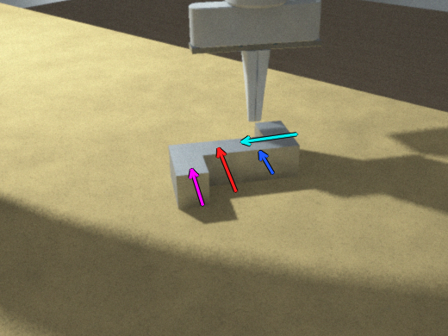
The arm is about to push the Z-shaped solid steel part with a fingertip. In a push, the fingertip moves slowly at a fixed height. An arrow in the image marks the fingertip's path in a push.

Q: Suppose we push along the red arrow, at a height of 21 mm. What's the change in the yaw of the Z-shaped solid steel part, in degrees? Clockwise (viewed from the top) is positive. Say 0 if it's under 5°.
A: 19
